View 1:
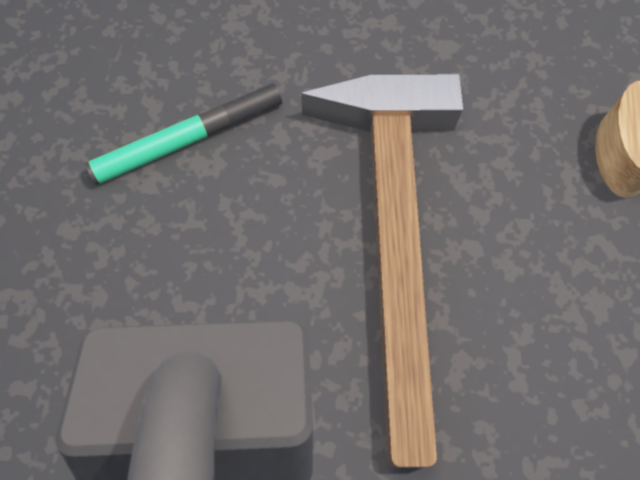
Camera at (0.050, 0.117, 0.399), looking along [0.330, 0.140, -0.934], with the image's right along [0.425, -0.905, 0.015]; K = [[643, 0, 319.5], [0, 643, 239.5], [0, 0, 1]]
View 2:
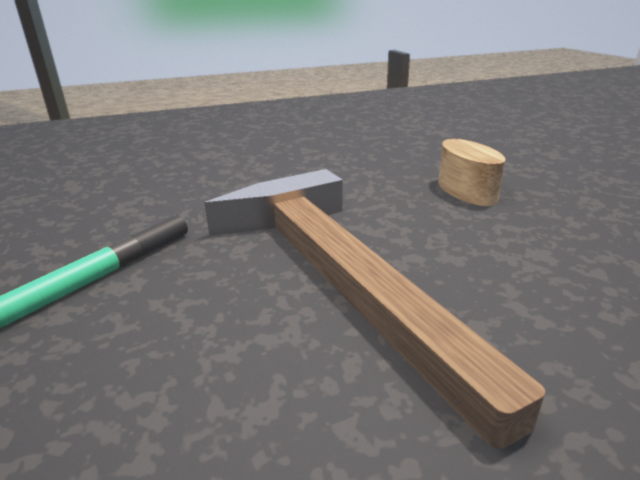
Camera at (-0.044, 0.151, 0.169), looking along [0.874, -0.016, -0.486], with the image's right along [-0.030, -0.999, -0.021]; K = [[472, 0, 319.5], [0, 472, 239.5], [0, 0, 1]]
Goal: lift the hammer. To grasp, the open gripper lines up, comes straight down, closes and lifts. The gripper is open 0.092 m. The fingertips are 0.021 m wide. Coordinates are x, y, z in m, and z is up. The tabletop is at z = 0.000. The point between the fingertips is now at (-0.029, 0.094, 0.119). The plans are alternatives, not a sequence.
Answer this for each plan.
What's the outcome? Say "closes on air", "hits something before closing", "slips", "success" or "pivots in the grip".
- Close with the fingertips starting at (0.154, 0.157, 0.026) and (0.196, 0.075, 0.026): closes on air
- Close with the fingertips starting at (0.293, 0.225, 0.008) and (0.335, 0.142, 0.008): hits something before closing
